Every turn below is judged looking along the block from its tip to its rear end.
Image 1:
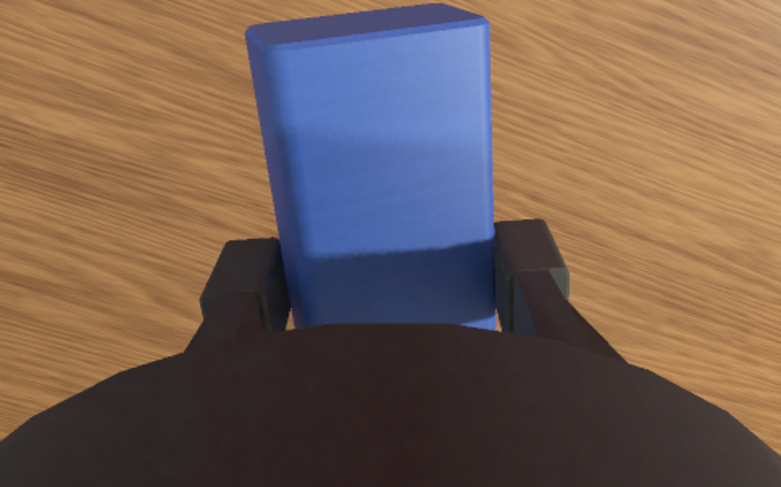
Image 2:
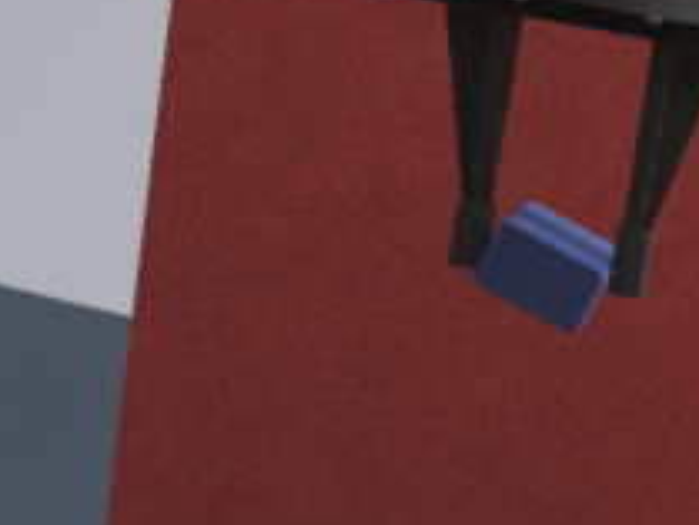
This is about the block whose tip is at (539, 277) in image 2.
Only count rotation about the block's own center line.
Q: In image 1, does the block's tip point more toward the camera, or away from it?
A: away

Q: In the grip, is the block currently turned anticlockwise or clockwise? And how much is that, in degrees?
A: 19° clockwise

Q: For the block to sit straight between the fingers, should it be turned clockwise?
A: no
